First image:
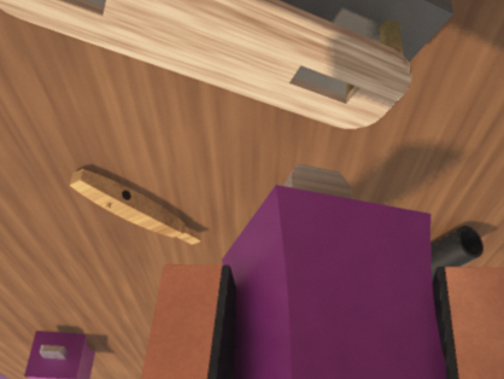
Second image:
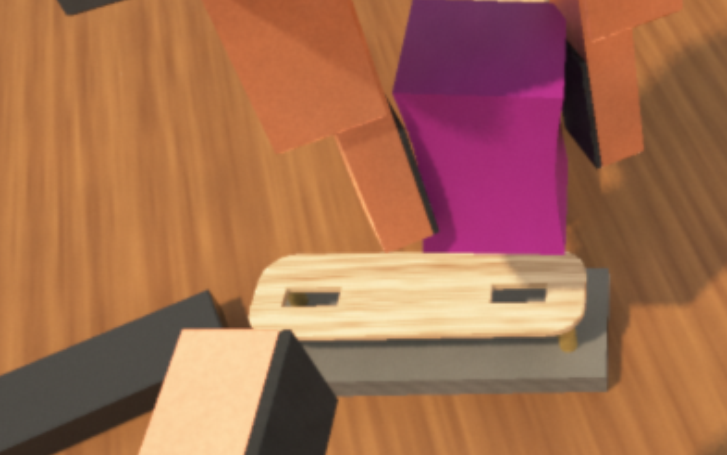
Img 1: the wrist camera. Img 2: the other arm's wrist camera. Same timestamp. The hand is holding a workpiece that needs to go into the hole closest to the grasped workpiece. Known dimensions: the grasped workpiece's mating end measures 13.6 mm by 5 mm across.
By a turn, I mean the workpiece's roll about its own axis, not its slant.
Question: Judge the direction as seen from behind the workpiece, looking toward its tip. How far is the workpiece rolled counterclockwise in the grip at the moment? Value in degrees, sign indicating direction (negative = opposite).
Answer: -26

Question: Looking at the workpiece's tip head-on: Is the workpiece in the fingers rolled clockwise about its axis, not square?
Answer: No

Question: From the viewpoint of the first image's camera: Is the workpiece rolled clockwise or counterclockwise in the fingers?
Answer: Clockwise

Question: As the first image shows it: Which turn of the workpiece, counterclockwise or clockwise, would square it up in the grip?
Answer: Counterclockwise

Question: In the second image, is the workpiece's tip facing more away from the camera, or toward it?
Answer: Away
